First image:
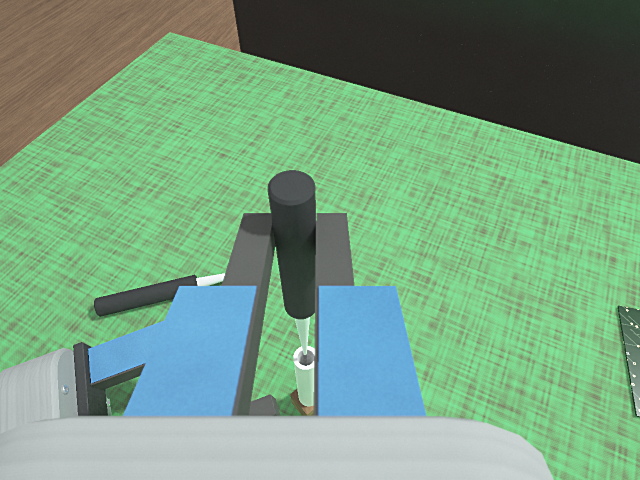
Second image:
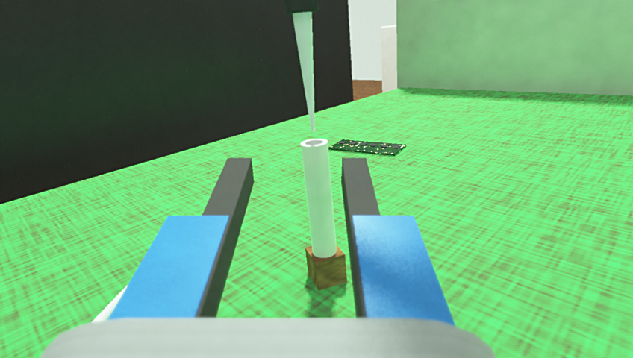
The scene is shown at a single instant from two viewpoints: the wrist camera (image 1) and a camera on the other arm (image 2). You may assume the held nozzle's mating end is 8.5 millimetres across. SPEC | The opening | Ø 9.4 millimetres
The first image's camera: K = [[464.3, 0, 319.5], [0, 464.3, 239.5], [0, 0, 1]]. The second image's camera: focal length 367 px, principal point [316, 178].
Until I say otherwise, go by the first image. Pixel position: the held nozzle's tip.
[305, 353]

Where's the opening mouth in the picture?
[305, 357]

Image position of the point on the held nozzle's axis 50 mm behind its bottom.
[301, 309]

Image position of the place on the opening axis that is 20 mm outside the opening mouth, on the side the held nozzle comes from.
[304, 342]

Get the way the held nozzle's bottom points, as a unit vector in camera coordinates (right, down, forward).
[0.01, 0.59, 0.80]

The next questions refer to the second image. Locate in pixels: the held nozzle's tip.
[313, 131]

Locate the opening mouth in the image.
[314, 142]

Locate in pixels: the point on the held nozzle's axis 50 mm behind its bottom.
[302, 21]

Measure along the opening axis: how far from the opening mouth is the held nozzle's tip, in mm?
5.9 mm

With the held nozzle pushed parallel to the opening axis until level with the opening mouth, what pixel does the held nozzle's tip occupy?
[314, 142]

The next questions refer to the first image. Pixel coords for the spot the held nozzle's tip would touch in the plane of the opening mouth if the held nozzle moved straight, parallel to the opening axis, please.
[305, 357]

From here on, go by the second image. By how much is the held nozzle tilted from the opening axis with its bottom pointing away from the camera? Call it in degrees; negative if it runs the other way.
0

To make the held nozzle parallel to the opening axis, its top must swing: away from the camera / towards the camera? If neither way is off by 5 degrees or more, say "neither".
neither

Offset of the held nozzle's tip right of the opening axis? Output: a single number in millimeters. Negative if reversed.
0.1

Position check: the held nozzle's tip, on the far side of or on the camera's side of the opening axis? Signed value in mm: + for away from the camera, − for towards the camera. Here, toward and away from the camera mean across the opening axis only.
-0.3
